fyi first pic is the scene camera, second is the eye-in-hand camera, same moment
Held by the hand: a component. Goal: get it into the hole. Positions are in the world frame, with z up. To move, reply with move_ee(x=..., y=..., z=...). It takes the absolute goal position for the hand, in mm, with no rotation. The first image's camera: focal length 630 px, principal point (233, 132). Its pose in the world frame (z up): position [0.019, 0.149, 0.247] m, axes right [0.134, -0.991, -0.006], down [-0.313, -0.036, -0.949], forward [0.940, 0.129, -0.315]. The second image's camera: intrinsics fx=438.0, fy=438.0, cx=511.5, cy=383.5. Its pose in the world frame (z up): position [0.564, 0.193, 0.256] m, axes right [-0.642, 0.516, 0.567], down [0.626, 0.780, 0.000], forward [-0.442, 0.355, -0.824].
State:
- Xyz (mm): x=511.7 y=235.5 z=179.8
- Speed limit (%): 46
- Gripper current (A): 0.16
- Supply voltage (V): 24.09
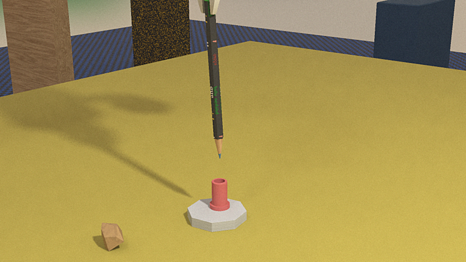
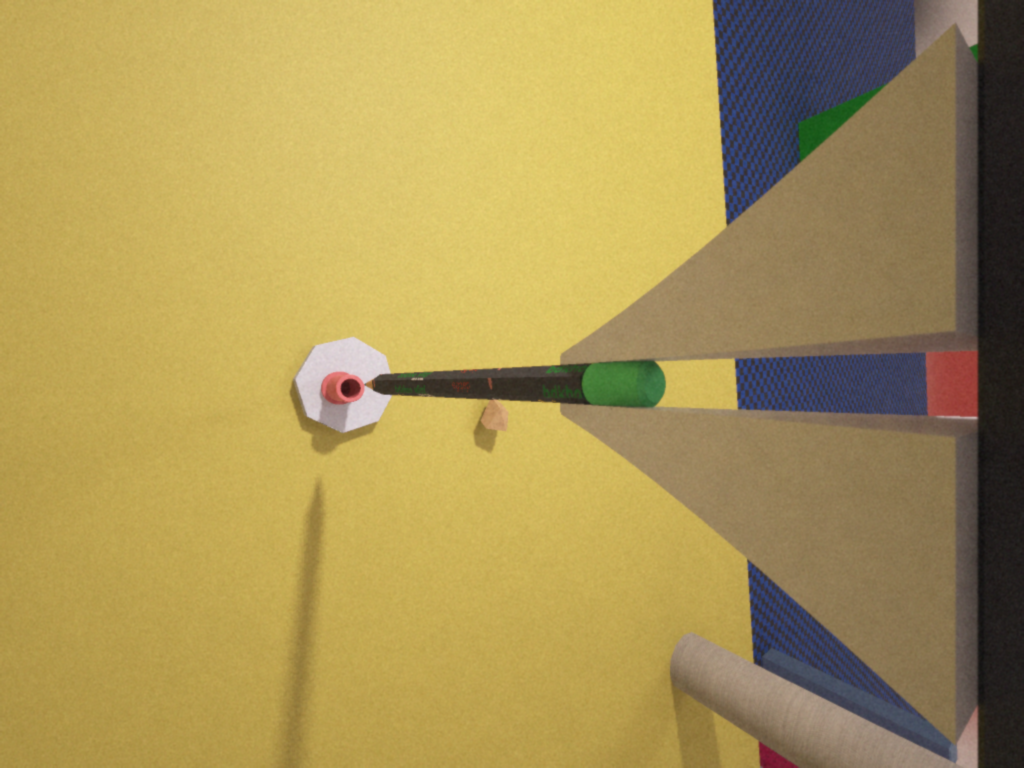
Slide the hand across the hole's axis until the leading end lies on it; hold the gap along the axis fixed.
move_ee(x=513.5, y=236.6, z=179.8)
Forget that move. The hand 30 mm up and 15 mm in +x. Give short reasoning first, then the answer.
Now at x=511.7 y=235.5 z=179.8
Move by x=15.0 y=0.0 z=30.0
x: 511.7 + 15.0 = 526.7
y: 235.5 + 0.0 = 235.5
z: 179.8 + 30.0 = 209.8
Answer: move_ee(x=526.7, y=235.5, z=209.8)
